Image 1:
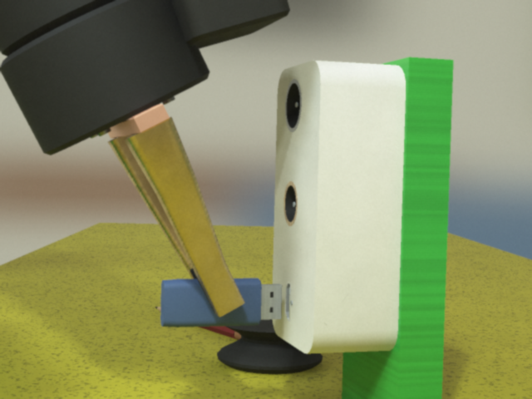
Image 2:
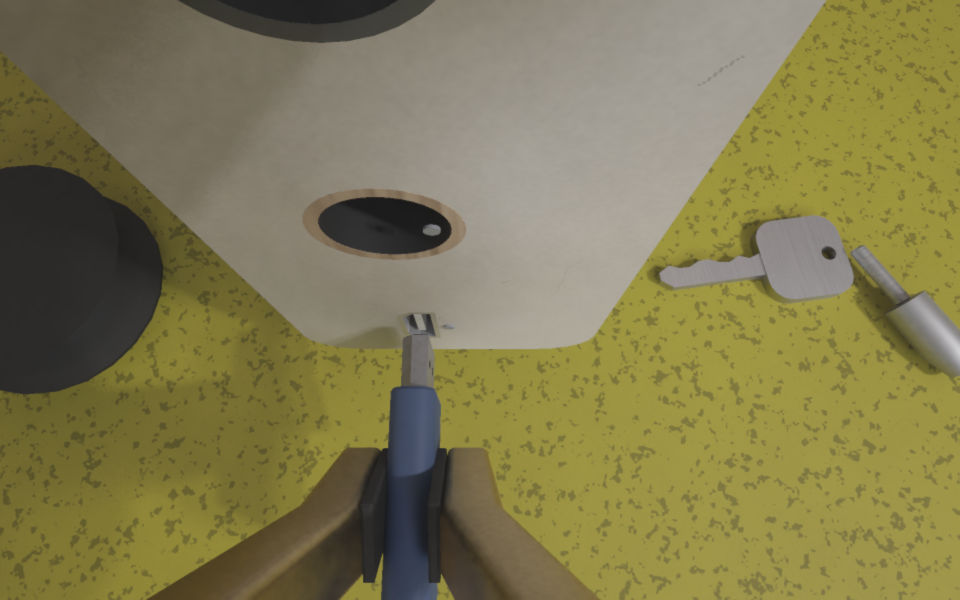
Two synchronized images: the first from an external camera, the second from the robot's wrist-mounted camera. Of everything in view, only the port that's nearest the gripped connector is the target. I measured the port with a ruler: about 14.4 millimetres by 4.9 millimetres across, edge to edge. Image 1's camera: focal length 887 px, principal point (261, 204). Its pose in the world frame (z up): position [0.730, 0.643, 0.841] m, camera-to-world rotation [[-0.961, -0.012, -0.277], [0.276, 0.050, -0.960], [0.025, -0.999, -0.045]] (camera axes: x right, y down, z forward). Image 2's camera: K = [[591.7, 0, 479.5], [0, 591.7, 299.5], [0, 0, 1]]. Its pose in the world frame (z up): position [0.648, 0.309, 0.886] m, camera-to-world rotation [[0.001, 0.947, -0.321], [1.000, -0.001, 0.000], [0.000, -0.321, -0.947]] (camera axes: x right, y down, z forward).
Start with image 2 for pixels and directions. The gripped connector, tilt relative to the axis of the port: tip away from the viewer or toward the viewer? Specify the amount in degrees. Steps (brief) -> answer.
If it were straight, the gripped connector would be seen about 76° from end-on
It's seen about 76° from end-on
Its rear end leans 76 - 76 = 0°
Answer: 0 degrees

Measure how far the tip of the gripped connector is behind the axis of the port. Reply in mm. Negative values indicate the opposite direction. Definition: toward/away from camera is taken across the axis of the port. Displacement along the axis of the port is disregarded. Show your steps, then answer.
Image 2: tip at (419, 344), port at (419, 325)
Image 1: tip at (280, 301), port at (287, 300)
Let g be the gap along the axis, d the offset away from image 2's camera, and s the offset to the right in image 2
s ≈ 0.0 mm
In image 2 it looks 3.3 mm out along the axis: 0.96 g + 0.28 d = 3.3
In image 1 it looks 0.1 mm across the axis (down is positive): 0.96 d + 0.26 s = 0.1
Solving: g = 3.4 mm, d = 0.1 mm
Answer: +0.1
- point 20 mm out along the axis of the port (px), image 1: (240, 301)
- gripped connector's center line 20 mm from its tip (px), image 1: (232, 302)
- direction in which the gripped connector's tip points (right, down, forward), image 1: [0.96, 0.01, 0.28]
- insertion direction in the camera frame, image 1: [0.96, 0.01, 0.28]
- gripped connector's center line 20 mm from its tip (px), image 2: (415, 461)
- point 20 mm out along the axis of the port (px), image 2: (415, 440)
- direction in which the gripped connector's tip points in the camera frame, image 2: [0.00, -0.95, 0.32]
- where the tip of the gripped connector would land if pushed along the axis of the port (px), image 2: (419, 325)
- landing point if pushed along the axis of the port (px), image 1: (287, 300)

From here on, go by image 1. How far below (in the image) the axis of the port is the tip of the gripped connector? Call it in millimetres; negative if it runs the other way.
+0.1
